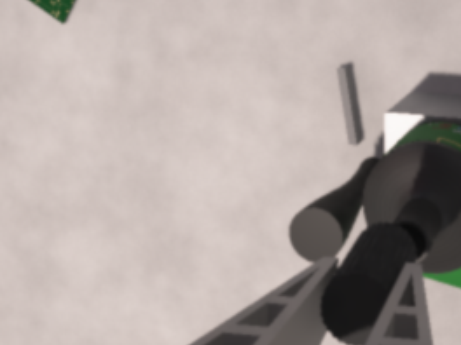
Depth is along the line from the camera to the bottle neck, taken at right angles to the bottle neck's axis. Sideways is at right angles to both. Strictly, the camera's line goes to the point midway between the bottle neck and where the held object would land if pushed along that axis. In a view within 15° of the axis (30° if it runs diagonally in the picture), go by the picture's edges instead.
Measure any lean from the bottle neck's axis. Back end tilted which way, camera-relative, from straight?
Toward the camera.
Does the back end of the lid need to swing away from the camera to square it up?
Yes
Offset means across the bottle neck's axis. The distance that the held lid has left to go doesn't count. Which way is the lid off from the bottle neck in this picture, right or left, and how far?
Left, 4.7 mm
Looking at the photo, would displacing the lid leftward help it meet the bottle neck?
No
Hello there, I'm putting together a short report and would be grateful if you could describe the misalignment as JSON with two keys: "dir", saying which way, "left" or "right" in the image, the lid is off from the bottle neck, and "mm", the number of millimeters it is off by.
{"dir": "left", "mm": 4.7}
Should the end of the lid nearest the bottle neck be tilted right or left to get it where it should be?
right
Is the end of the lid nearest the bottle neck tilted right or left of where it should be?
left
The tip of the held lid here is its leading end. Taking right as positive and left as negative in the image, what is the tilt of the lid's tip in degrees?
-3°
